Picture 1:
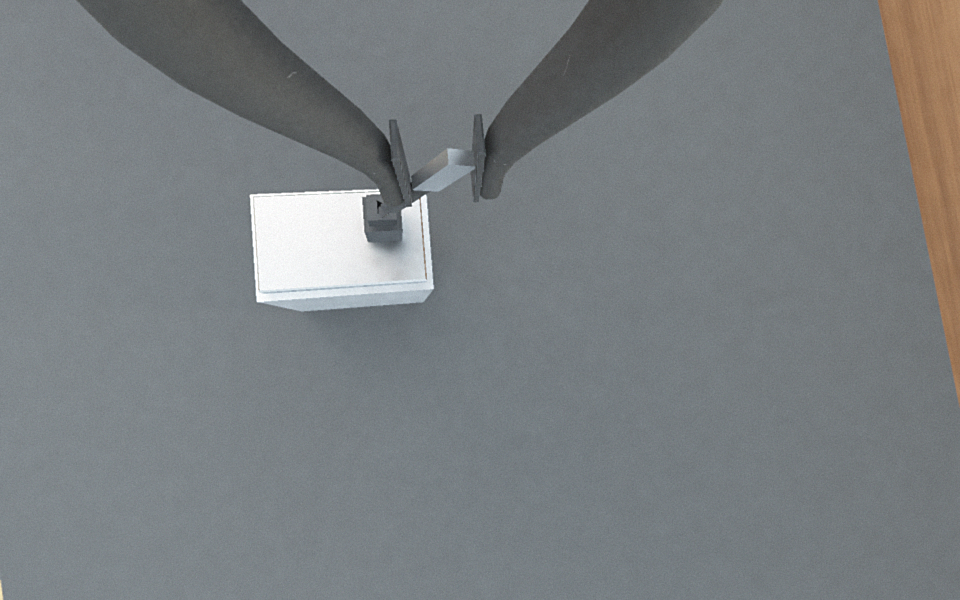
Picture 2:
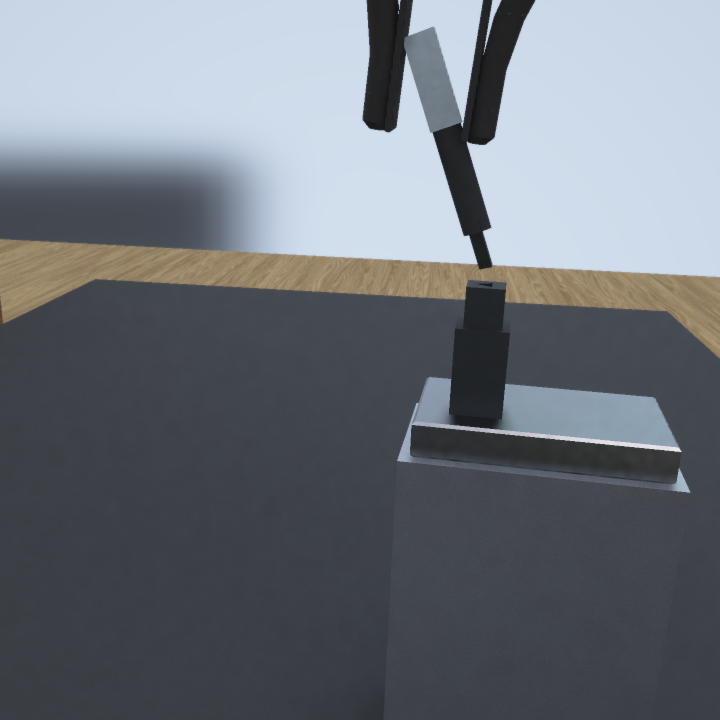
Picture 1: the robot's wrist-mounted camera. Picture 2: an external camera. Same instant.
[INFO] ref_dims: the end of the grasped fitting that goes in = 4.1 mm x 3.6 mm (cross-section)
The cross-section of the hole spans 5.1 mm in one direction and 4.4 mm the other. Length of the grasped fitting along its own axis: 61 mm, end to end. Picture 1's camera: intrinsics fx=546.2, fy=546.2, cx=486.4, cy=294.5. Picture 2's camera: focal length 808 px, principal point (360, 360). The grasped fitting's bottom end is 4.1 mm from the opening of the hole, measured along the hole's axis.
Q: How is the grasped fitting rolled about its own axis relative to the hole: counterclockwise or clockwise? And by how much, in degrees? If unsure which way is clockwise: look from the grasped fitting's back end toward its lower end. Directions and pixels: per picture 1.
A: 0.0°
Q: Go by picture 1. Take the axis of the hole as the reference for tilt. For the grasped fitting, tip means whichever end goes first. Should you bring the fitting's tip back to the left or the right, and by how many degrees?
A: The right, 20.6°
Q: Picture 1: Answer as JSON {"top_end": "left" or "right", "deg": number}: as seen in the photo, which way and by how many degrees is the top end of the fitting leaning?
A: {"top_end": "right", "deg": 20.6}
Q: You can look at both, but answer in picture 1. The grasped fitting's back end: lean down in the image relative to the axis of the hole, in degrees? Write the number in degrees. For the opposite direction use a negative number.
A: -2.4
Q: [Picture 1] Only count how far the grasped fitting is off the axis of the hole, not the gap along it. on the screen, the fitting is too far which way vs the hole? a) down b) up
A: a
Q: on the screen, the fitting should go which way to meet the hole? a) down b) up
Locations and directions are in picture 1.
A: b
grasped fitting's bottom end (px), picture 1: (381, 213)
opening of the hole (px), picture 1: (381, 206)
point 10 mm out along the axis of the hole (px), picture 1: (380, 200)
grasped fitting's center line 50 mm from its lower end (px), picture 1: (443, 171)
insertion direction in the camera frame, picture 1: [-0.16, 0.07, 0.99]
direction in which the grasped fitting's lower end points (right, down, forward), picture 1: [-0.50, 0.10, 0.86]
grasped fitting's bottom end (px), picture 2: (488, 267)
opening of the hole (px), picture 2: (486, 284)
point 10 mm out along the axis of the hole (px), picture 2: (489, 246)
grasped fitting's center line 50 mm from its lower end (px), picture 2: (432, 78)
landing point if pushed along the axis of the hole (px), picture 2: (486, 282)
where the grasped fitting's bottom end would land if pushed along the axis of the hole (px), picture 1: (382, 216)
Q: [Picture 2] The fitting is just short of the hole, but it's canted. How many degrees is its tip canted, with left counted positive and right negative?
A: -20.8°
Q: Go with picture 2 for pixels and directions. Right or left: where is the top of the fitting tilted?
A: left
